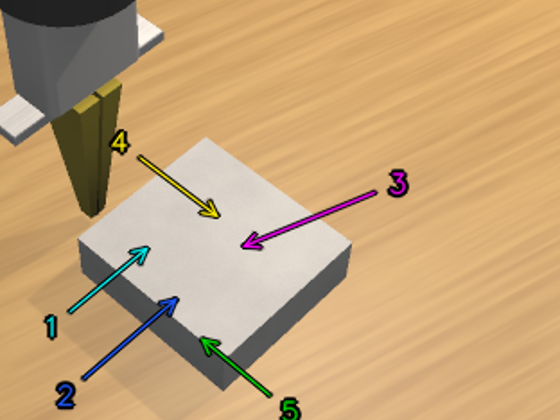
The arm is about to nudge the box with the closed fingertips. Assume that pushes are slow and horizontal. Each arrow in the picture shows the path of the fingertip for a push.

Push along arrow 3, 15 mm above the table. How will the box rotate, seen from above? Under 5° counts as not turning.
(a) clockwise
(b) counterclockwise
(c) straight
c
